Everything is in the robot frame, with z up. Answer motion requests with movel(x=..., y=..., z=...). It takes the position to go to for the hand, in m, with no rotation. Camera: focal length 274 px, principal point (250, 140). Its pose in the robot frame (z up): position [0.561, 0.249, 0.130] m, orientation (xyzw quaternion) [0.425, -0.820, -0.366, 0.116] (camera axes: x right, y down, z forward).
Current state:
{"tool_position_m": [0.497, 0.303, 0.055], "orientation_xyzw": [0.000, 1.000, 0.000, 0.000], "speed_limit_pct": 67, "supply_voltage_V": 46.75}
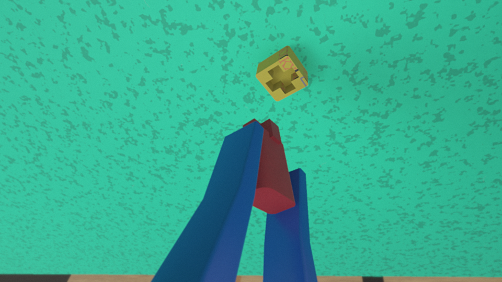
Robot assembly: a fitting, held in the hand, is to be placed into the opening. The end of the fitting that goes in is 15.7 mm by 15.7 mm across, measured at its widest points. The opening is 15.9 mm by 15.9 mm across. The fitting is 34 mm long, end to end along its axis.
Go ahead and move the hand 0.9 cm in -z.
movel(x=0.497, y=0.303, z=0.046)
